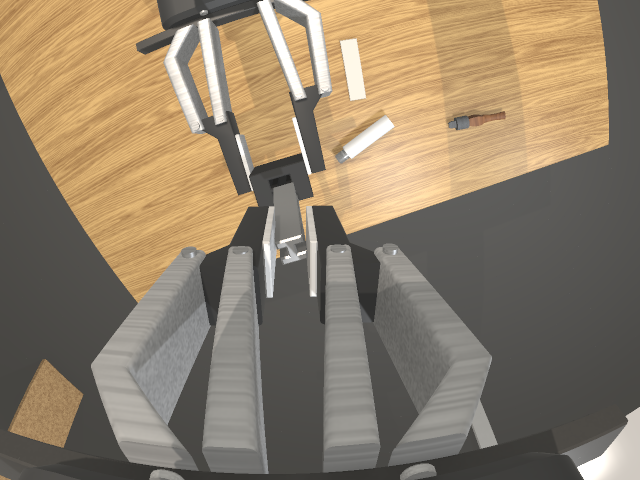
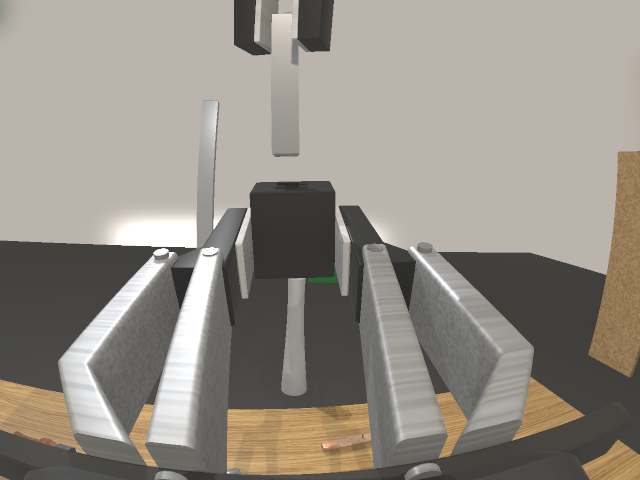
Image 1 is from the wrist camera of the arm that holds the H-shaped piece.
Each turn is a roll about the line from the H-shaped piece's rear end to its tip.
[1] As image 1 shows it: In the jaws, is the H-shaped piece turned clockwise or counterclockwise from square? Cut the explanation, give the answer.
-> counterclockwise
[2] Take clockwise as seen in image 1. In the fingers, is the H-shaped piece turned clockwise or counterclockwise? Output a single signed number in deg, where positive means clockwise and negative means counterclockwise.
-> -15
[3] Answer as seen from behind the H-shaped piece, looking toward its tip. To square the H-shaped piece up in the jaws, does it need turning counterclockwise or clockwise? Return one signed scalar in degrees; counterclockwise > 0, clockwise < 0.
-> -15
